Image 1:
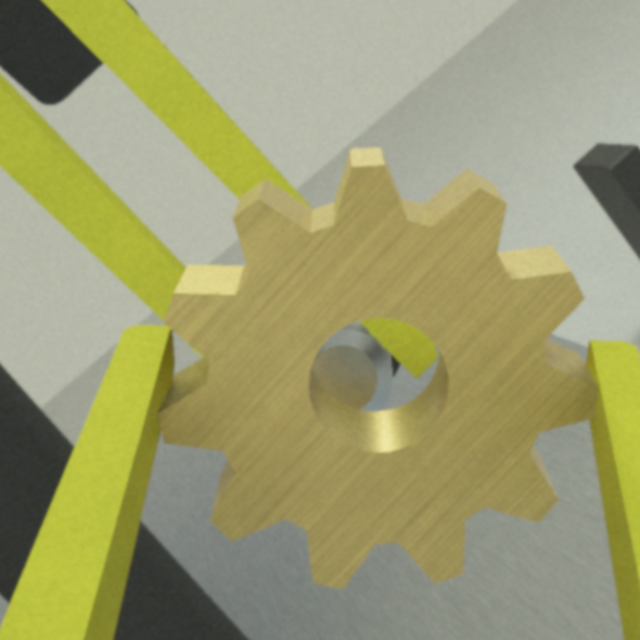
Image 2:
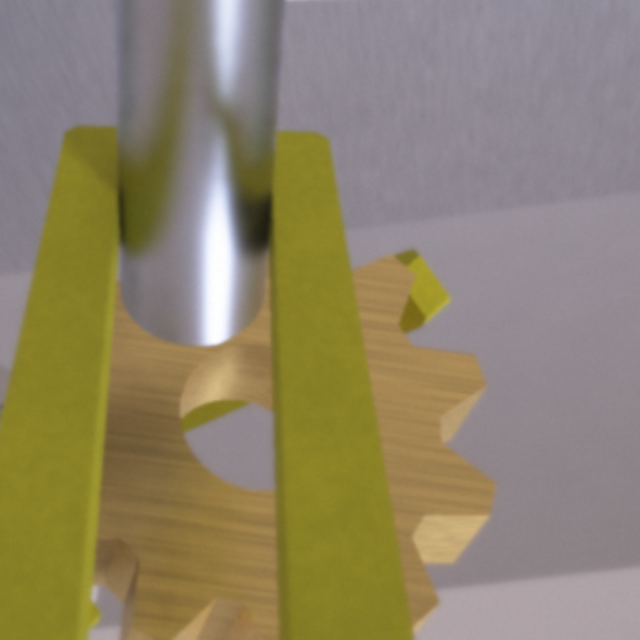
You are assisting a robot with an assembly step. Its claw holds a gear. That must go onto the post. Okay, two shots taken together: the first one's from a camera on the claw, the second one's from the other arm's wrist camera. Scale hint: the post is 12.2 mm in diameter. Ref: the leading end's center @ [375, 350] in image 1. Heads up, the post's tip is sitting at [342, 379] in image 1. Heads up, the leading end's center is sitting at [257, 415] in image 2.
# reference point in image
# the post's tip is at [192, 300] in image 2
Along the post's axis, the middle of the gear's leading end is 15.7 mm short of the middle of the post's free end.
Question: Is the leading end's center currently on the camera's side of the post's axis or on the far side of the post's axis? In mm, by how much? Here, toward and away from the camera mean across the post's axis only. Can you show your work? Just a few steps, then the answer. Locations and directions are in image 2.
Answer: Leading end at [257, 415], post at [192, 300]
Gap along the axis ≈ 15.7 mm
Pushed straight on, it lands at [265, 306]
Its miss has a component of 2.3 px towards the camera
Scale that way ≈ 9.39 px/mm
Offset = 2.3 / 9.39 = 0.2 mm
Answer: 0.2 mm to the camera's side
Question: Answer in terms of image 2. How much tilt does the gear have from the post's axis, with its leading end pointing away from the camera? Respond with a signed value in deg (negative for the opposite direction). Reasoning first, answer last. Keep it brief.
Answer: Leading end at [257, 415]
10 mm back along its center line: [238, 458]
If it were straight, that would be at [252, 476]
The difference has a component of 15.9 px away from the camera
At about 9.11 px/mm, that's 15.9 / 9.11 = 1.7 mm
Its back end leans asin(1.7 / 10) = 10° that way, so its leading end points towards the camera
Answer: -10
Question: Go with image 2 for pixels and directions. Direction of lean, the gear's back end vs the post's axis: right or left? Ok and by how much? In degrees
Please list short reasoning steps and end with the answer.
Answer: Leading end at [257, 415]
10 mm back along its center line: [238, 458]
If it were straight, that would be at [252, 476]
The difference has a component of 14.6 px left
At about 10.5 px/mm, that's 14.6 / 10.5 = 1.4 mm
Its back end leans asin(1.4 / 10) = 8° that way, so its leading end points right
Answer: 8° left
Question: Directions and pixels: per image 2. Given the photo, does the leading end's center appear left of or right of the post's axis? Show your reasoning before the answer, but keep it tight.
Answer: Leading end at [257, 415], post at [192, 300]
Gap along the axis ≈ 15.7 mm
Pushed straight on, it lands at [265, 306]
Its miss has a component of 72.8 px right
Scale that way ≈ 11.8 px/mm
Offset = 72.8 / 11.8 = 6.2 mm
Answer: right
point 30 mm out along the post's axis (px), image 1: [334, 407]
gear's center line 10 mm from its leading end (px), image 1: [378, 378]
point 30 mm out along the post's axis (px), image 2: [187, 494]
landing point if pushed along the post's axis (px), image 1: [375, 341]
